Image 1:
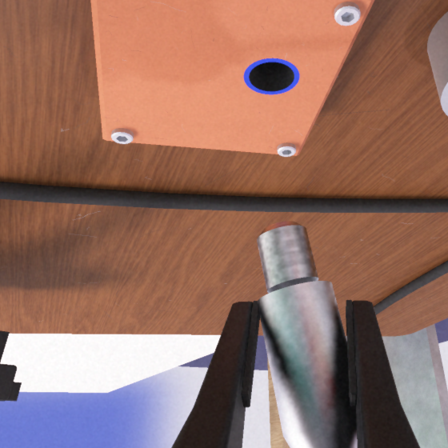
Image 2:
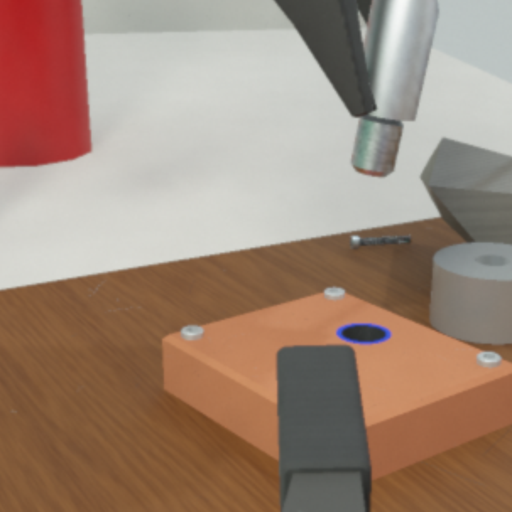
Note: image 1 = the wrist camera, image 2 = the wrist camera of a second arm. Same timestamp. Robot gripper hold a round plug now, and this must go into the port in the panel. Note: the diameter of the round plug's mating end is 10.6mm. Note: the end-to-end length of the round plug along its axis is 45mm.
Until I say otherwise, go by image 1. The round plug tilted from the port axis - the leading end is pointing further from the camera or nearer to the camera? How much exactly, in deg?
nearer, 5°
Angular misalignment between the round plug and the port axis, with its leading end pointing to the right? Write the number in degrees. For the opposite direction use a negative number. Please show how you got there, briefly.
Leading end at [280, 227]
30 mm back along its center line: [313, 376]
If it were straight, that would be at [288, 379]
The difference has a component of 25.9 px to the right
At about 5.44 px/mm, that's 25.9 / 5.44 = 4.8 mm
Its tail end leans asin(4.8 / 30) = 9° that way, so its leading end points to the left
=> -9
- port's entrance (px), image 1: [271, 77]
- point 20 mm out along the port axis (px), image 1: [275, 144]
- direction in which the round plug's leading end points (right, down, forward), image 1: [-0.25, -0.88, 0.40]
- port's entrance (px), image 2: [363, 333]
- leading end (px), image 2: [370, 173]
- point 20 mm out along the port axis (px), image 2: [366, 257]
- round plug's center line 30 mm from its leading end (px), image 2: [397, 43]
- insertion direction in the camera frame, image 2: [0.00, 0.91, 0.42]
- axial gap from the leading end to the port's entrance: 40.9 mm
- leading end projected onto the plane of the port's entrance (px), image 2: [363, 333]
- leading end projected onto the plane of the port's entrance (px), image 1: [271, 77]
